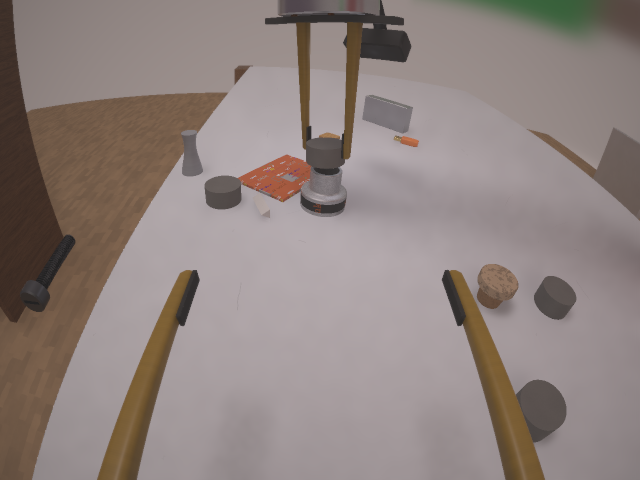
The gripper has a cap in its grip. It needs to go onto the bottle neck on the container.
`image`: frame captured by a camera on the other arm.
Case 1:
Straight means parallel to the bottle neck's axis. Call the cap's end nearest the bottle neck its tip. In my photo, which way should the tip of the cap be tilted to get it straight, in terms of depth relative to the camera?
Away from the camera
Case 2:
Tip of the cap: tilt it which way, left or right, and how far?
5° to the left
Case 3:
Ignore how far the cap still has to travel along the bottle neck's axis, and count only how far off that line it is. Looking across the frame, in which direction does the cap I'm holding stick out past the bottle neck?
To the left.
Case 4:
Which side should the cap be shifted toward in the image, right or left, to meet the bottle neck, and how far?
Right, 1.7 mm
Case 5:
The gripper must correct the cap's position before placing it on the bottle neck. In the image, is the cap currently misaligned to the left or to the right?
To the left
